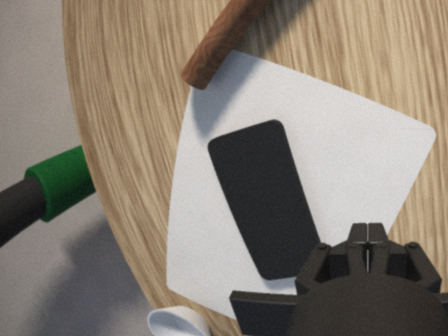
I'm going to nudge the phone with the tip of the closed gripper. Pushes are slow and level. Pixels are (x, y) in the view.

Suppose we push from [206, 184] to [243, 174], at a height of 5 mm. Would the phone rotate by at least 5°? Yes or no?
Yes
